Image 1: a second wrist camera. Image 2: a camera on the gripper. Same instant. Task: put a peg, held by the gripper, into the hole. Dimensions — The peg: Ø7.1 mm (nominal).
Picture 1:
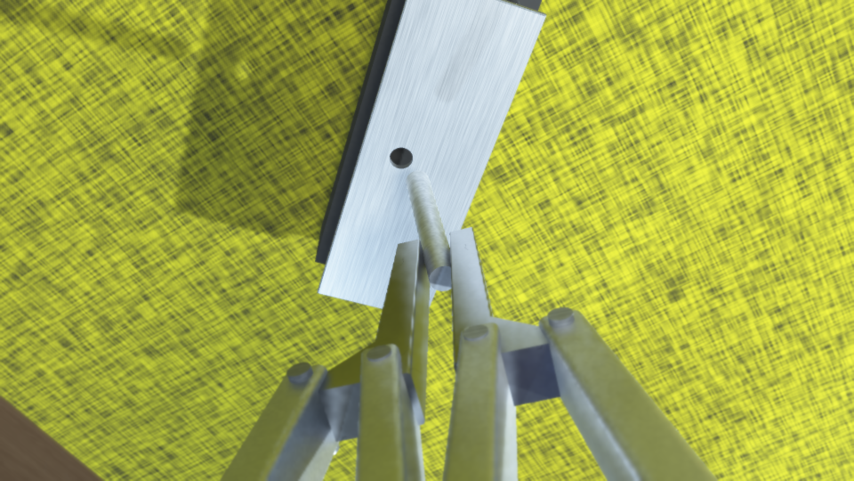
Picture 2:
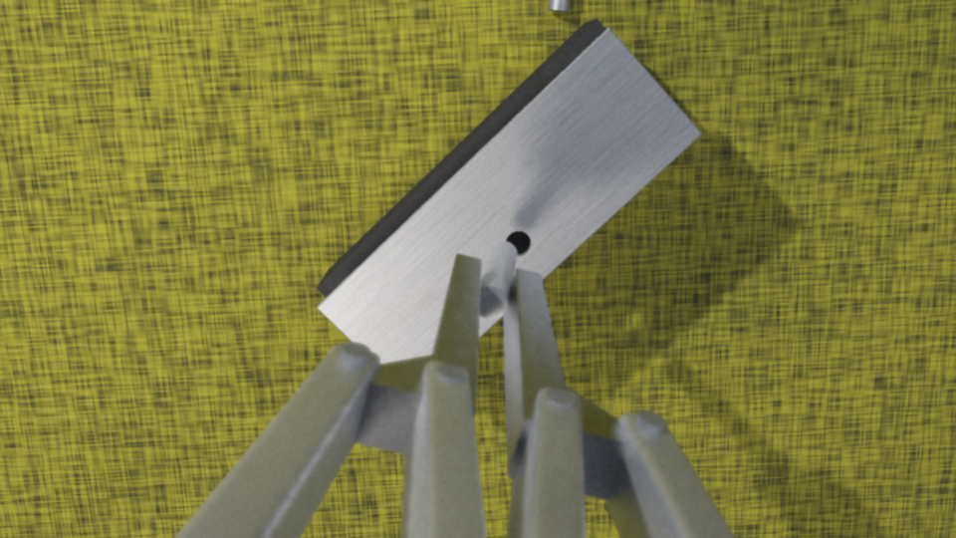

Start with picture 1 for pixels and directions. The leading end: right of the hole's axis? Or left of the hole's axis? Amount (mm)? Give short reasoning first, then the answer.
Leading end at [417, 181], hole at [401, 158]
Gap along the axis ≈ 19.5 mm
Pushed straight in, it lands at [416, 153]
Its miss has a component of 15.6 px right
Scale that way ≈ 3.11 px/mm
Offset = 15.6 / 3.11 = 5.0 mm
Answer: Right, 5.0 mm

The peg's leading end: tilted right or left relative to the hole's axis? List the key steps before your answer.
Leading end at [417, 181]
50 mm back along its center line: [441, 269]
If it were straight, that would be at [420, 275]
The difference has a component of 21.1 px right
At about 4.11 px/mm, that's 21.1 / 4.11 = 5.1 mm
Its tail end leans asin(5.1 / 50) = 6° that way, so its leading end points left
Answer: Left

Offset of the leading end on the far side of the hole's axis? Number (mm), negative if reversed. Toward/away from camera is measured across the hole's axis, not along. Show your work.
Picture 1: leading end at [417, 181], hole at [401, 158]
Picture 2: leading end at [504, 254], hole at [518, 243]
Let g be the gap along the axis, d the offset away from picture 1's camera, and s the offset to the right in picture 1
s ≈ 5.0 mm
In picture 1 it looks 6.8 mm out along the axis: 0.43 g + 0.9 d - 0.02 s = 6.8
In picture 2 it looks 1.5 mm out along the axis: 0.21 g - 0.65 d - 0.73 s = 1.5
Solving: g = 19.5 mm, d = -1.6 mm
Answer: -1.6

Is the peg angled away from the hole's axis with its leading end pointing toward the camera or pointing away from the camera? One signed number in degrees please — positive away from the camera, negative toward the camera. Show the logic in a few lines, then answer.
If it were straight, the peg would be seen about 27° from end-on
It's seen about 26° from end-on
Its tail end leans 27 - 26 = 1° toward the camera, so its leading end points away from the camera
Answer: 1
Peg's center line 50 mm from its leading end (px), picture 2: [492, 297]
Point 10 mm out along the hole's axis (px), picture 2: [520, 250]
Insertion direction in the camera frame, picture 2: [-0.02, -0.23, 0.97]
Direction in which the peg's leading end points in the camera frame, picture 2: [0.08, -0.20, 0.98]
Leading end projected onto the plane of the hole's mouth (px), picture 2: [500, 240]

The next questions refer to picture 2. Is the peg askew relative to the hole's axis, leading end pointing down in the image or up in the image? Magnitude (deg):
Down, 1 deg

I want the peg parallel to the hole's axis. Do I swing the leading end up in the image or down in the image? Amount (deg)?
Up, 1 deg

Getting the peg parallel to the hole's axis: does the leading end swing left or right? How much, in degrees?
Left, 6 deg

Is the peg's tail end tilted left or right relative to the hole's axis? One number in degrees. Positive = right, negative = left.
-6
